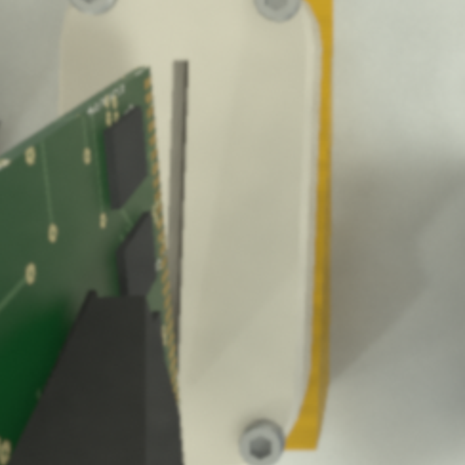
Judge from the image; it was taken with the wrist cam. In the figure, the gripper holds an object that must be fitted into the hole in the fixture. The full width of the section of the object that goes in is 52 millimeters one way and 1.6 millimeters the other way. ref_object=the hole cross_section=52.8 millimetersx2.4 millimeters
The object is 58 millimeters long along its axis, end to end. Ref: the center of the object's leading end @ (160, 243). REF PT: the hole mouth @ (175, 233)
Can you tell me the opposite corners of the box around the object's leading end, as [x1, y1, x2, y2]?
[139, 70, 180, 401]
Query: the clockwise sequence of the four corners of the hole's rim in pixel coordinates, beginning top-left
(173, 59), (189, 60), (177, 405), (161, 405)
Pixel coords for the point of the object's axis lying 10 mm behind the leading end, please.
(143, 273)
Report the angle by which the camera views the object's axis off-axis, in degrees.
26°
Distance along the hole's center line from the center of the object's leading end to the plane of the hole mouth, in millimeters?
5.9 mm
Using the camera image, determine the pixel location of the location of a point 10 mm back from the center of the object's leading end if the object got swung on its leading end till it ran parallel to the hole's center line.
(135, 260)
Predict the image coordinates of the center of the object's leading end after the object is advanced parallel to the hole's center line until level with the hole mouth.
(173, 234)
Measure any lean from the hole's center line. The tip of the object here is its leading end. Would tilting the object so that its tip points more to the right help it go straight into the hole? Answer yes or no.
yes
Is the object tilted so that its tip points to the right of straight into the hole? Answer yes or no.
no
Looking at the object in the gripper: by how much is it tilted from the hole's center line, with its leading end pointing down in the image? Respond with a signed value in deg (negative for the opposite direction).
-10
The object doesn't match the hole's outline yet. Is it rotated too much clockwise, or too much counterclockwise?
It's rotated too much counterclockwise.
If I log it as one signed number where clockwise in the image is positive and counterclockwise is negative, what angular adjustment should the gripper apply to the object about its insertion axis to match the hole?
4°
